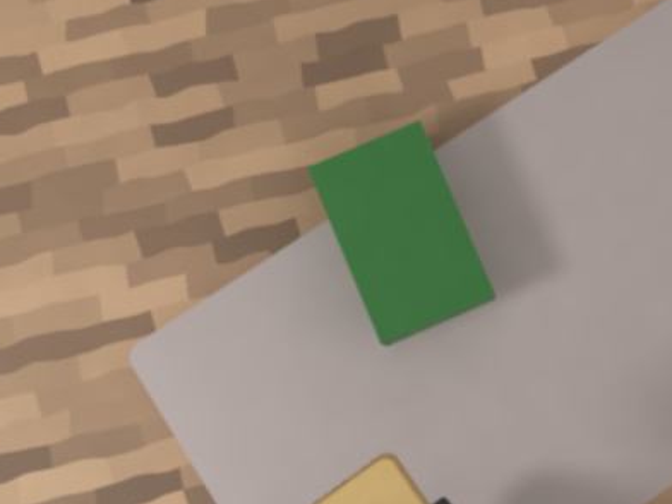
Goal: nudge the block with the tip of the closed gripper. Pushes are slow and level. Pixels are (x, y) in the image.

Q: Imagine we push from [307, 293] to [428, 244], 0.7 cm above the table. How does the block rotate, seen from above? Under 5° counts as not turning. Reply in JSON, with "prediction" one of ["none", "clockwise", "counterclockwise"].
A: {"prediction": "counterclockwise"}
